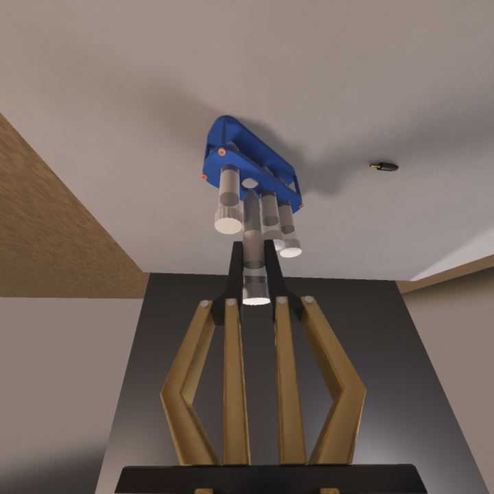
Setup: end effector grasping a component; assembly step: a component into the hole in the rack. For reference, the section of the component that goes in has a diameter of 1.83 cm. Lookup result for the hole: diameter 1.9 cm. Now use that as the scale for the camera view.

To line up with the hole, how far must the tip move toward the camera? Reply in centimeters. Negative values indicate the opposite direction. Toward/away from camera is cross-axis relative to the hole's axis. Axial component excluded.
0.0
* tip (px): (250, 190)
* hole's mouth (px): (250, 186)
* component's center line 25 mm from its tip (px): (251, 208)
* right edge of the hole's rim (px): (259, 185)
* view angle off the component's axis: 43°
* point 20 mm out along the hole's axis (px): (251, 200)
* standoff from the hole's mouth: 0.5 cm
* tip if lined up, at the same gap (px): (250, 190)
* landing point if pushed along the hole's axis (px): (250, 186)
